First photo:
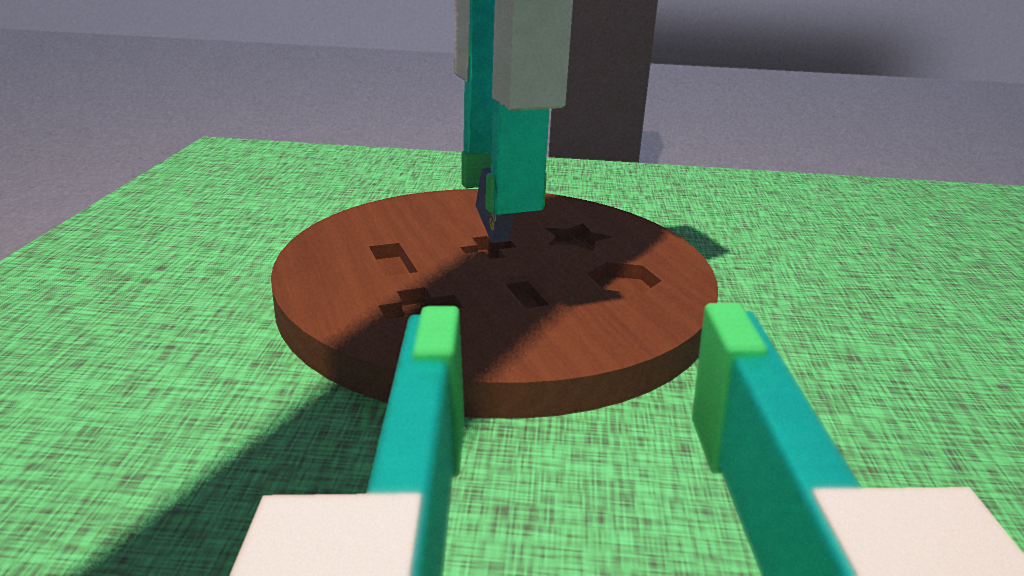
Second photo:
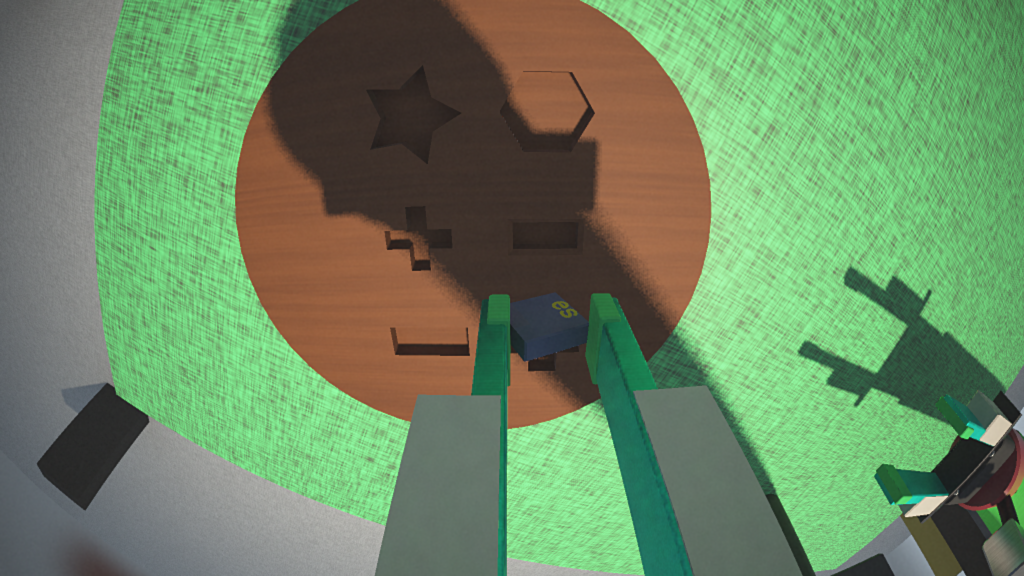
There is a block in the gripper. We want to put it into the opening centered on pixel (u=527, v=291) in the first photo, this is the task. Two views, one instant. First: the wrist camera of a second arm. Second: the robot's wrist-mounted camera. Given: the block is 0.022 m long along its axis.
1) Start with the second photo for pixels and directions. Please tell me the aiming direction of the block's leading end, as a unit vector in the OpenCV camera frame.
[-0.42, -0.43, 0.80]

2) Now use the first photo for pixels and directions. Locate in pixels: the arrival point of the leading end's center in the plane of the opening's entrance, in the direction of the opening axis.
(489, 286)

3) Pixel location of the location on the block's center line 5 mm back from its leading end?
(493, 215)

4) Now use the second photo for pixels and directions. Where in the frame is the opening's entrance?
(545, 237)

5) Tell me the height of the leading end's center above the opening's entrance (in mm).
30.3 mm

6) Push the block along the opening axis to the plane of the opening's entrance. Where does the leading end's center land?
(522, 271)

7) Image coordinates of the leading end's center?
(525, 308)

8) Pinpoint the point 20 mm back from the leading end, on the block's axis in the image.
(554, 339)

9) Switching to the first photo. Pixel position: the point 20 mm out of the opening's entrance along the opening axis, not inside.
(529, 249)

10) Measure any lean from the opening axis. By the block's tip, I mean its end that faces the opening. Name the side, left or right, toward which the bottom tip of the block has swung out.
left

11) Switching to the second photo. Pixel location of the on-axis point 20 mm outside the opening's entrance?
(550, 256)

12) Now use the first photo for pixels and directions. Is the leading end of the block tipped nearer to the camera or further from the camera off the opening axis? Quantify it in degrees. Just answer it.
Further, 23 degrees

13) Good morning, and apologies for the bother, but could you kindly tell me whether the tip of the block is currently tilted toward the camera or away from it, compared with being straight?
Away

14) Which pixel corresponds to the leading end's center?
(491, 223)

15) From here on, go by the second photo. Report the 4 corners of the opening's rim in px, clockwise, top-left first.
(512, 224), (579, 223), (577, 250), (512, 250)

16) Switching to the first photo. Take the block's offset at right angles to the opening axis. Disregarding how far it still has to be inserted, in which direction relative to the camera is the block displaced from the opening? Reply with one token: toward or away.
away

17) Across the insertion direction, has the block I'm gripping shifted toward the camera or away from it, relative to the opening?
It has shifted away from the camera.

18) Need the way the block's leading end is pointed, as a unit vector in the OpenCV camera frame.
[-0.16, 0.63, 0.76]
